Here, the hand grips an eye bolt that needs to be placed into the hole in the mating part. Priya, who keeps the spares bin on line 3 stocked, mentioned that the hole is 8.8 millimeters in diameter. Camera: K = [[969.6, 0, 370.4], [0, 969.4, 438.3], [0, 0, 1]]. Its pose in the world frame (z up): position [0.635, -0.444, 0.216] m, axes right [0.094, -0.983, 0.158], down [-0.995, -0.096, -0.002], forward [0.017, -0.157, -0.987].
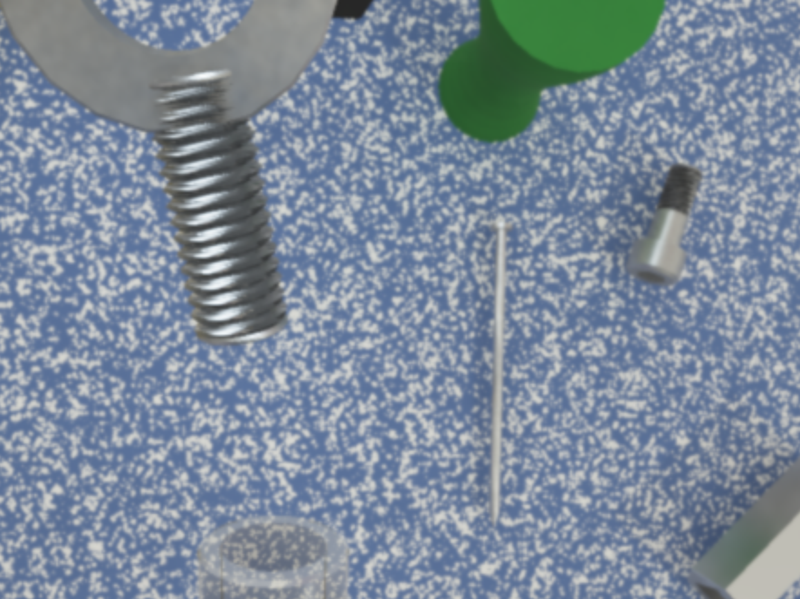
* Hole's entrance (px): (273, 545)
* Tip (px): (243, 329)
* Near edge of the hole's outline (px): (274, 571)
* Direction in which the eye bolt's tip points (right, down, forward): [0.13, 0.89, 0.45]
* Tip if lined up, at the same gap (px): (274, 350)
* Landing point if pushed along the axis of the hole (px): (244, 513)
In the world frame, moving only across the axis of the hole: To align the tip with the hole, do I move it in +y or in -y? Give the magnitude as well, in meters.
-y, 0.0025 m
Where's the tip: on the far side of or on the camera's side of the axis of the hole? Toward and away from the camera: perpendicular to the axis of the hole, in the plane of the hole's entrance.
Far side
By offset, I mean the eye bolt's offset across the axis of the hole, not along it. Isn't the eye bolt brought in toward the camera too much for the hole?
No
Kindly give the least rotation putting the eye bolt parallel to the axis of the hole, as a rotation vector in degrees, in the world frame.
[3, 5, -10]
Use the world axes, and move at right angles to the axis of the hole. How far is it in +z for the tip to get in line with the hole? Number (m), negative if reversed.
0.0060
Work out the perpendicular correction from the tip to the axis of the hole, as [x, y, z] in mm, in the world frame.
[-2.1, -2.5, 6.0]
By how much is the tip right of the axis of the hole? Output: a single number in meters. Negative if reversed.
-0.0025
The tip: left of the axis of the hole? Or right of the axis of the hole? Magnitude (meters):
Left, 0.0025 m
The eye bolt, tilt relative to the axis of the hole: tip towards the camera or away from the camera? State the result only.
Away
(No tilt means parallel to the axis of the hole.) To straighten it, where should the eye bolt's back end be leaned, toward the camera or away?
It should be leaned away from the camera.
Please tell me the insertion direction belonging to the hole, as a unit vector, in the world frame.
[-0.93, -0.11, -0.36]
